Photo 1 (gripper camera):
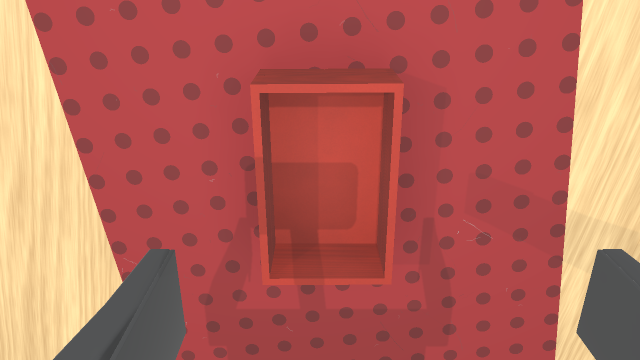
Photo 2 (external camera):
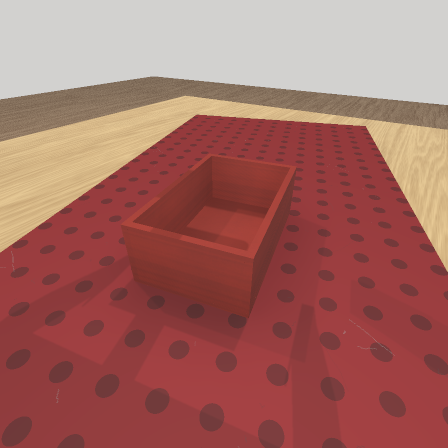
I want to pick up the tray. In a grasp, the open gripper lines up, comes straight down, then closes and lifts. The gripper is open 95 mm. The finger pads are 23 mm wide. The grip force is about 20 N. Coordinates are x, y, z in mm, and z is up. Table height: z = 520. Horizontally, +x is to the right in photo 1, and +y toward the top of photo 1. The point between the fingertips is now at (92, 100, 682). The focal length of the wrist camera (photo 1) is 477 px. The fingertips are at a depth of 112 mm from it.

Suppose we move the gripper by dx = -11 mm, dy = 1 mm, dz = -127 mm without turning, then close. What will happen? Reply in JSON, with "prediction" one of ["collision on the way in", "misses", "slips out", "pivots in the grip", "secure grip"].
{"prediction": "secure grip"}

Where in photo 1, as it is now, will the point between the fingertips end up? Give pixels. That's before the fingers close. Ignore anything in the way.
(328, 129)
